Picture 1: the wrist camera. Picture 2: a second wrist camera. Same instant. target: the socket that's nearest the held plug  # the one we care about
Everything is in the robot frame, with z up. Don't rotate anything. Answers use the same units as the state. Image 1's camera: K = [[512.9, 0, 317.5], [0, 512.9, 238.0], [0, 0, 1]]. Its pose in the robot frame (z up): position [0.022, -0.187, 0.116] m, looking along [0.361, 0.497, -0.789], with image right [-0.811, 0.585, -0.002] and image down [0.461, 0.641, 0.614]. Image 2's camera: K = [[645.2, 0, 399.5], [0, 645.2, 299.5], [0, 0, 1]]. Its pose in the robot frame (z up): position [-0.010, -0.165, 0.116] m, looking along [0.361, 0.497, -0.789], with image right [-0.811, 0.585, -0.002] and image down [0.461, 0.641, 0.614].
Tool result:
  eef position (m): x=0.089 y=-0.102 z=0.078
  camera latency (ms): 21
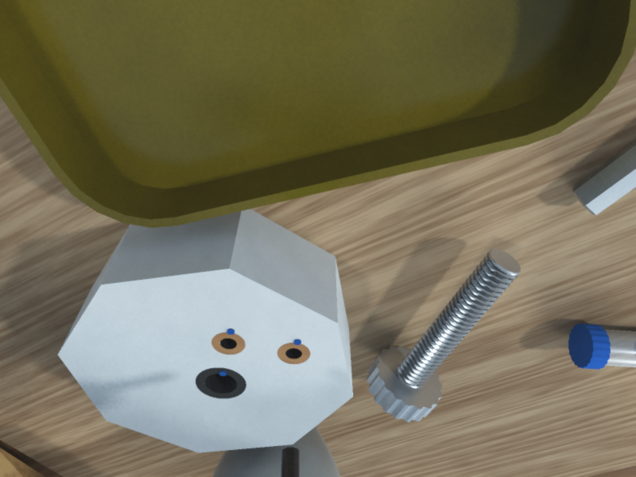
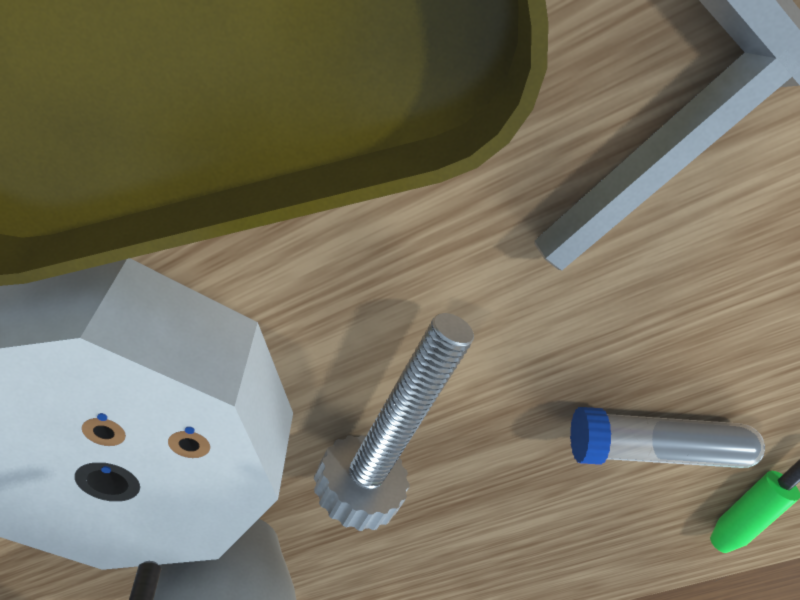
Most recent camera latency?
21 ms

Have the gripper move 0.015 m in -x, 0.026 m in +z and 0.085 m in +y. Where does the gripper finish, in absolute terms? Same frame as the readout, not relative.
x=0.074 y=-0.017 z=0.104

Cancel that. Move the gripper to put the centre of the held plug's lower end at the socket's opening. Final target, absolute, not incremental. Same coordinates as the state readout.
x=0.090 y=-0.102 z=0.050
